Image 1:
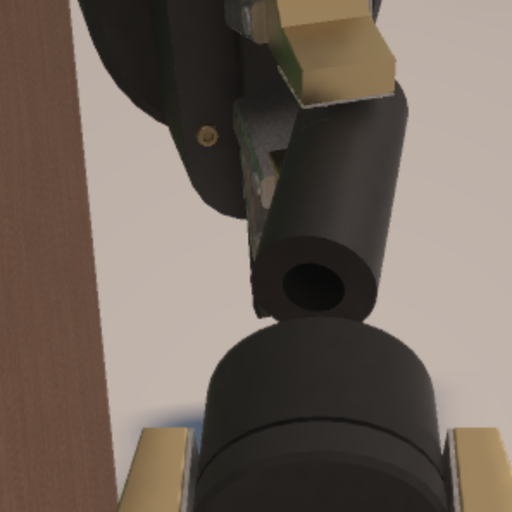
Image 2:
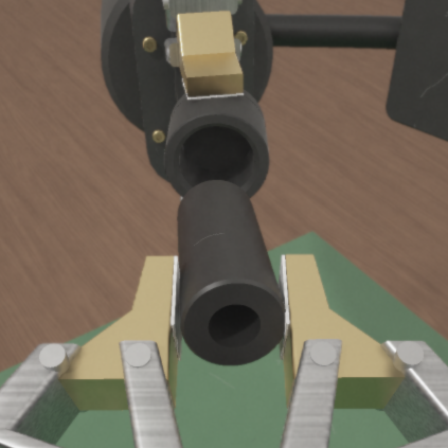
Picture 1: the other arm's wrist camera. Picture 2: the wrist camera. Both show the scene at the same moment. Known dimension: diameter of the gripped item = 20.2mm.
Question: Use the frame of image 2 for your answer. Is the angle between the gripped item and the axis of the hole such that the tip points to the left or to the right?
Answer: Left
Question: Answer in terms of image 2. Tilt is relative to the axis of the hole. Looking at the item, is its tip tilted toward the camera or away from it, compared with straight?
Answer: away
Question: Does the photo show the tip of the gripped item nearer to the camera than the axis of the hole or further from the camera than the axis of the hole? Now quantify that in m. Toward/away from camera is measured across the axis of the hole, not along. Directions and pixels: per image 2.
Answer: Further, 0.0011 m
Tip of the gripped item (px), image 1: x=313, y=288
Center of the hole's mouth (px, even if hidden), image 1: x=320, y=404
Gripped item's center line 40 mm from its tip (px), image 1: x=348, y=139
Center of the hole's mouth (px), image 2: x=216, y=164
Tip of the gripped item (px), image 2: x=215, y=216
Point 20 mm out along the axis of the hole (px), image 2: x=215, y=200
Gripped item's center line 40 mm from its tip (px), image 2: x=229, y=298
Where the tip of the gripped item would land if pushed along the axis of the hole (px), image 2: x=216, y=168
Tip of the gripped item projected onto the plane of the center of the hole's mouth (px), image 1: x=312, y=404
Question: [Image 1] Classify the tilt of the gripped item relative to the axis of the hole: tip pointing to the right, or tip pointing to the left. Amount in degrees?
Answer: Left, 9°
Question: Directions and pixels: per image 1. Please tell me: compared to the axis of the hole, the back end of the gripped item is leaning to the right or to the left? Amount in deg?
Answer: Right, 9°
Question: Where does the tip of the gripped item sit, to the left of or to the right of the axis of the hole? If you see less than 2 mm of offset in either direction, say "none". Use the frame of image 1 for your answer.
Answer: none
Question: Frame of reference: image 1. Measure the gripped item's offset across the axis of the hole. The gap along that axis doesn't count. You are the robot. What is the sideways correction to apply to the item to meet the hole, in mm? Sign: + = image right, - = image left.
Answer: +1.1 mm
